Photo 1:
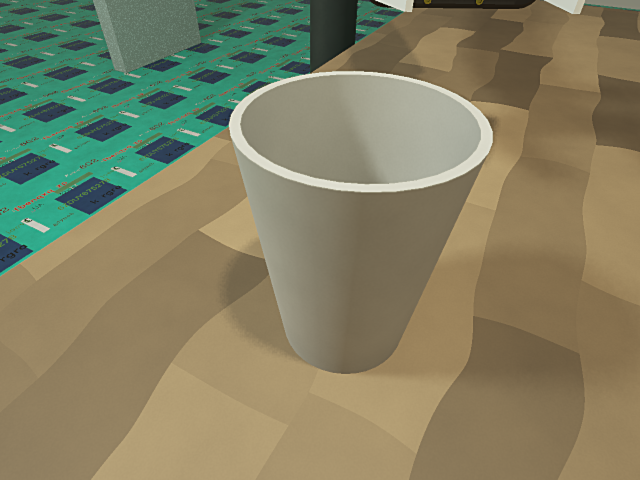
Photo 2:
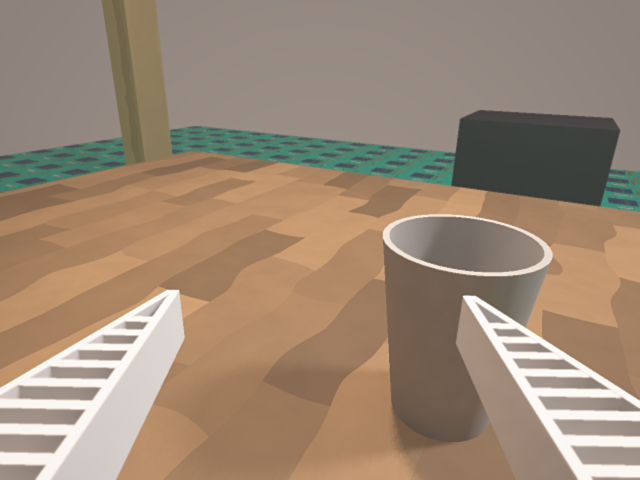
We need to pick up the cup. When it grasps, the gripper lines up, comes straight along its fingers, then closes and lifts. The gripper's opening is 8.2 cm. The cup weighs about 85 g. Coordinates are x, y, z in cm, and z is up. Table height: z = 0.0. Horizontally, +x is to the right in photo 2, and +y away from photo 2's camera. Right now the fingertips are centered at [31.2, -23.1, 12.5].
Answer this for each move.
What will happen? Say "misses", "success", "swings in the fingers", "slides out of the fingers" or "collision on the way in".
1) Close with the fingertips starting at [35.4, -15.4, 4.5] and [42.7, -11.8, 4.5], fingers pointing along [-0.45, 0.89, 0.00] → success
